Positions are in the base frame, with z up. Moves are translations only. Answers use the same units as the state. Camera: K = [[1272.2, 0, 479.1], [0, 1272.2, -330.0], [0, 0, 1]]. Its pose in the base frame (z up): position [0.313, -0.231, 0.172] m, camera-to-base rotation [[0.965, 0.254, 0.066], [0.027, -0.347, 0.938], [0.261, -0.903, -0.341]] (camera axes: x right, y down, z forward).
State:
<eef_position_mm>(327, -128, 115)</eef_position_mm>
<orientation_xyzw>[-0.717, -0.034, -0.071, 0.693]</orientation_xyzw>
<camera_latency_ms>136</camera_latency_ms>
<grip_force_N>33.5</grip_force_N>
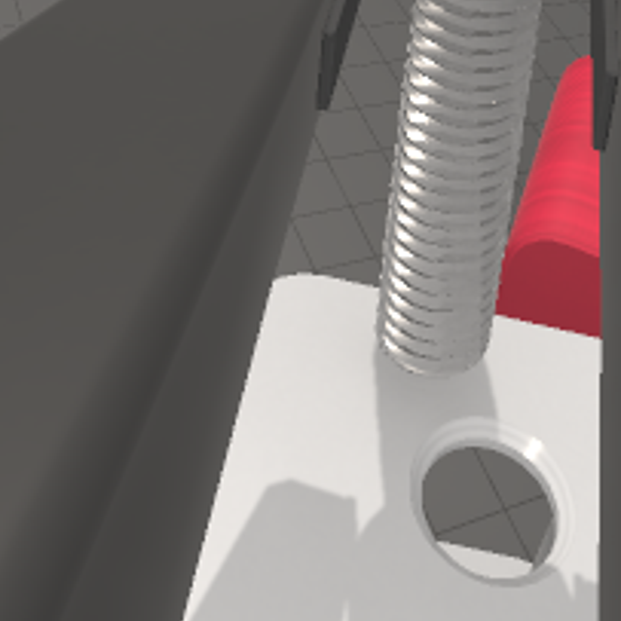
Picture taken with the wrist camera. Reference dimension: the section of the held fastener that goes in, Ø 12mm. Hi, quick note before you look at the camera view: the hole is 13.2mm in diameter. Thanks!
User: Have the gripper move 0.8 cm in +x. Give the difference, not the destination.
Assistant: (8, 0, 0)
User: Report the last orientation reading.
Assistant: [-0.717, -0.034, -0.071, 0.693]
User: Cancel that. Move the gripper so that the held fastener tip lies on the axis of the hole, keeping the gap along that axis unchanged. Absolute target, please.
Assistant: (334, -142, 115)
